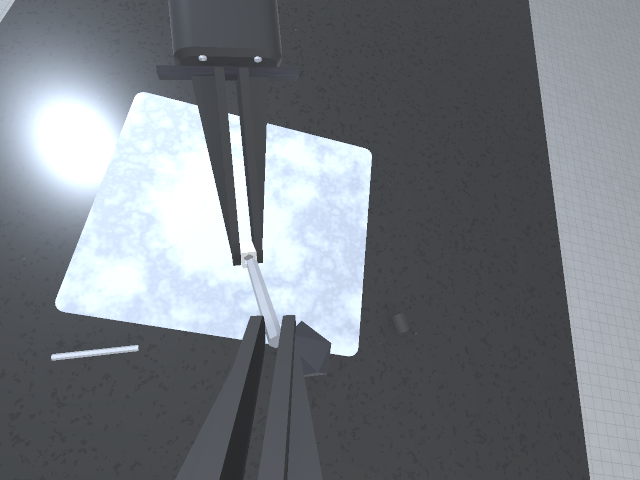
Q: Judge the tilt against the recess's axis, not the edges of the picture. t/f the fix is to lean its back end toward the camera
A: true
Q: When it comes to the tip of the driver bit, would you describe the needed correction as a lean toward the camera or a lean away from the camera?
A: Away
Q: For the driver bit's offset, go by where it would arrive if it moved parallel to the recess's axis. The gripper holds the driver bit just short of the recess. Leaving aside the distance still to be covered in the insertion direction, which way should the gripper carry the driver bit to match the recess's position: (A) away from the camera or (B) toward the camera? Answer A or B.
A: A
